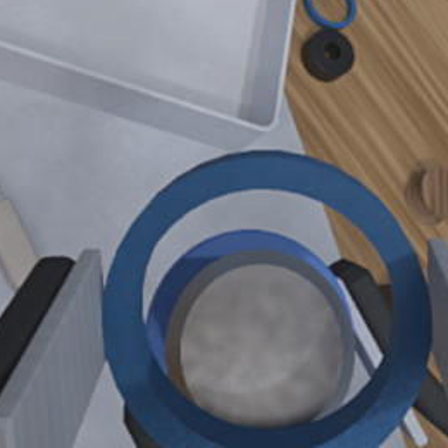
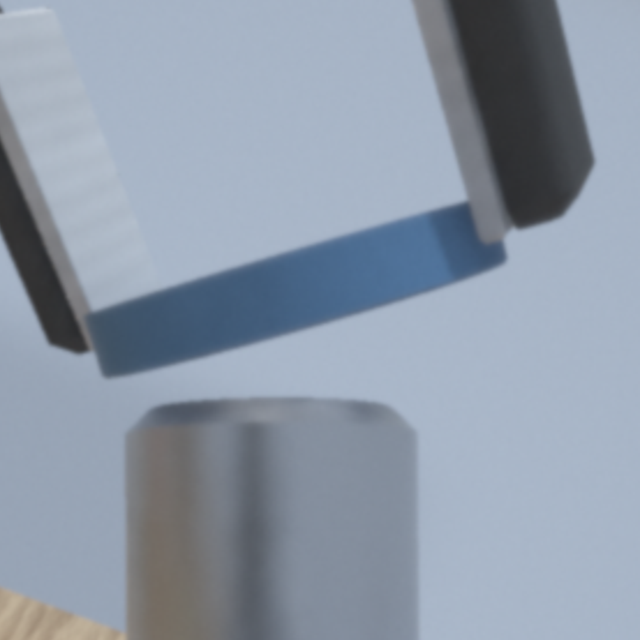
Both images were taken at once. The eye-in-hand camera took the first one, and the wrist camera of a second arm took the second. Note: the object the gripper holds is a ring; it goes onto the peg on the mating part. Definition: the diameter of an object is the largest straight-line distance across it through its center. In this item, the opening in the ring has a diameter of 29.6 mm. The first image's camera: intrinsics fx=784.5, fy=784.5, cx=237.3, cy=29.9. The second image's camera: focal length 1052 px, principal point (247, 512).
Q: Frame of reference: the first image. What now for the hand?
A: Swing the ring's back end 7° to the right and 18° toward the top of the picture, pivoting on its leading end. Shift the ring 5.5 mm toward the bottom of the picture. Then slide it straight on.
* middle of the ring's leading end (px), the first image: (266, 304)
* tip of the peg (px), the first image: (262, 349)
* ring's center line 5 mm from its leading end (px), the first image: (265, 320)
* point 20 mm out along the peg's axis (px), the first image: (278, 364)
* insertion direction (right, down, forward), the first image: [-0.05, 0.31, 0.95]
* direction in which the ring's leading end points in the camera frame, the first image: [0.06, -0.01, 1.00]
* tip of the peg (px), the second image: (270, 411)
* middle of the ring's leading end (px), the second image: (301, 319)
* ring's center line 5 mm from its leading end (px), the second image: (286, 264)
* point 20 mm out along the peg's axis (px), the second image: (268, 174)
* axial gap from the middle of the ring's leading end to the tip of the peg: 8.6 mm
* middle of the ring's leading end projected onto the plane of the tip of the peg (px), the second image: (301, 416)
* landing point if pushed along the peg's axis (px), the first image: (260, 303)

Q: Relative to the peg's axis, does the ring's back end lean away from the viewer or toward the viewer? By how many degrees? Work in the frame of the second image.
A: 13° toward

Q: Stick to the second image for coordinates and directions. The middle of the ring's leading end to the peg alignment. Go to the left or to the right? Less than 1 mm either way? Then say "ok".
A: left

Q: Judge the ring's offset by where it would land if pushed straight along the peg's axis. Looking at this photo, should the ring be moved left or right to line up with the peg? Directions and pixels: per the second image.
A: It should be moved left.
